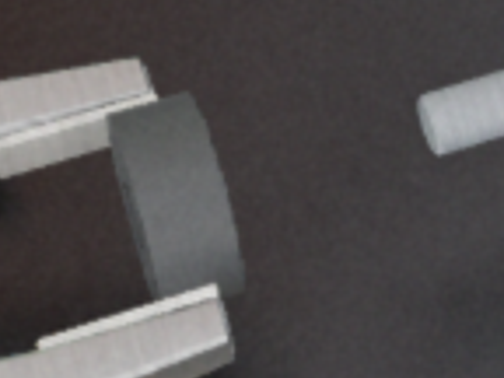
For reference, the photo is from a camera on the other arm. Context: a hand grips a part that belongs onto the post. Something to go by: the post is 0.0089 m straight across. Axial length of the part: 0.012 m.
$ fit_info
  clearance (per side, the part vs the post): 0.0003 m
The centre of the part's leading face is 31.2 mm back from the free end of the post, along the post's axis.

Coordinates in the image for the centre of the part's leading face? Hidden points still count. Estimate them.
[215, 191]
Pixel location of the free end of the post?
[427, 126]
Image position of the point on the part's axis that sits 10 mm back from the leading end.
[144, 211]
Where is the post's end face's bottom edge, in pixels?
[435, 152]
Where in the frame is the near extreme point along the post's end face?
[432, 125]
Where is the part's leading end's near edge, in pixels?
[226, 188]
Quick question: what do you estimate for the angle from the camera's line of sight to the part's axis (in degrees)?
84°
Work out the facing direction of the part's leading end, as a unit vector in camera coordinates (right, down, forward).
[0.94, -0.25, 0.23]
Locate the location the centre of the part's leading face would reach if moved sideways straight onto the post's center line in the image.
[215, 192]
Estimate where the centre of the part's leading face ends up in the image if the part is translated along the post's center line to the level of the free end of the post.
[427, 125]
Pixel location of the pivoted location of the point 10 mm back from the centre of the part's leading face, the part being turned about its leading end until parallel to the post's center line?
[145, 213]
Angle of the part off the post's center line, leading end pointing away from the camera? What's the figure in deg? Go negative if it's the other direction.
3
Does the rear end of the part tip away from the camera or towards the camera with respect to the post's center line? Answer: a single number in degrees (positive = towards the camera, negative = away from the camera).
3
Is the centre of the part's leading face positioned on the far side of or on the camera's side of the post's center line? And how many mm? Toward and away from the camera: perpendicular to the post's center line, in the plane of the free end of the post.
Hard to tell from this view: somewhere between 7.0 mm to the camera's side and 6.0 mm to the far side. I'd look again from closer, or from another side.
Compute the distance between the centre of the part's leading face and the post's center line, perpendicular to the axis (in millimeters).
0.2 mm
